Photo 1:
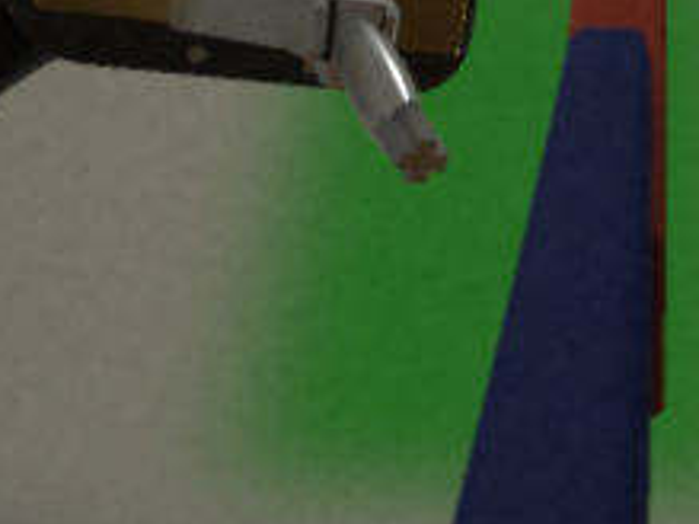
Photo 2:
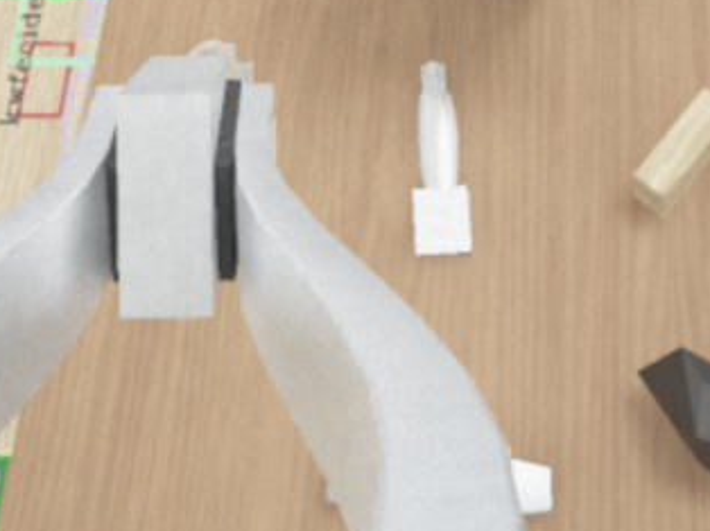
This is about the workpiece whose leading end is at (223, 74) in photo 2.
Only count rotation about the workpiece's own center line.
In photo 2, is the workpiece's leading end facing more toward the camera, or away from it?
away
